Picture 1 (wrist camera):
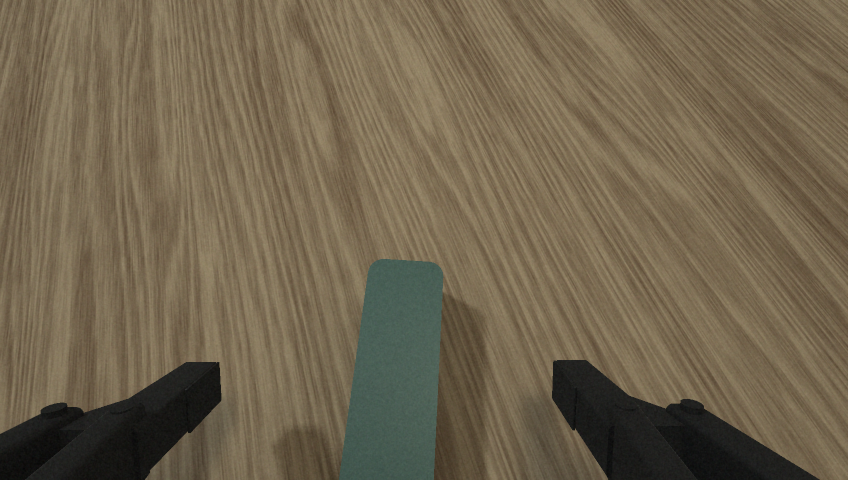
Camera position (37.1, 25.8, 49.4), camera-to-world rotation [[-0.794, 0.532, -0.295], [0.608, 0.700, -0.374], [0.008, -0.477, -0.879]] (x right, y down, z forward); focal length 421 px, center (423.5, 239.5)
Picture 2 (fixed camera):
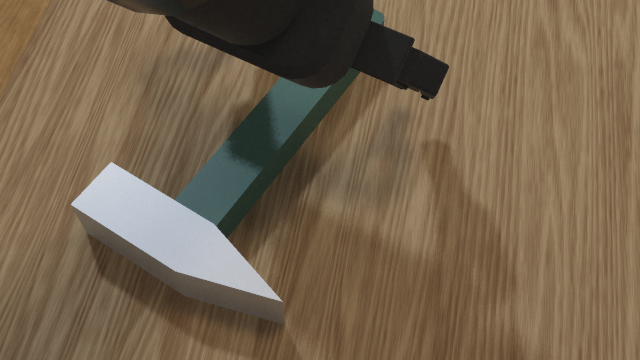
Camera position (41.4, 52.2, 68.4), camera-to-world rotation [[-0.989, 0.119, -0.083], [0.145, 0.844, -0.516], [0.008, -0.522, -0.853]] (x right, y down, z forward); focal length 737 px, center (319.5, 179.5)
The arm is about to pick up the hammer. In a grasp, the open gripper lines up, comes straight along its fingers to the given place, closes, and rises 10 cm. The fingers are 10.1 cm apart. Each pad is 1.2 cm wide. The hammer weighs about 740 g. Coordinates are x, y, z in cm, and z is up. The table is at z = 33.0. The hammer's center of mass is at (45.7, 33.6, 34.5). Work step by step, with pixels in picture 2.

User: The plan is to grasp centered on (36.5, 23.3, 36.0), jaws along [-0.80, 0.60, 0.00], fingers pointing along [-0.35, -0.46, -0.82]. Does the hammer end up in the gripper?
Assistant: Open fingertips: (253, 11) and (406, 75)
Their height above the table: 3.0 cm
Way in: clear.
Between the pads: nothing. They close 0.5 cm short of it.
Answer: No.
